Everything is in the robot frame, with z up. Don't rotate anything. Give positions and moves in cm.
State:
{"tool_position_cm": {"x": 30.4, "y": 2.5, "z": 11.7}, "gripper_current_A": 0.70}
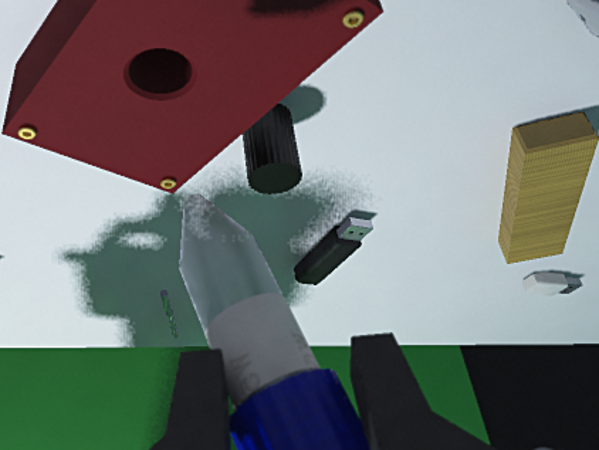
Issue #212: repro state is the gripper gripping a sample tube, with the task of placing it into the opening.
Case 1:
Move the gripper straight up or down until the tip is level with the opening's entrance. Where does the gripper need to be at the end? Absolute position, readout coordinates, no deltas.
{"x": 30.4, "y": 2.5, "z": 7.5}
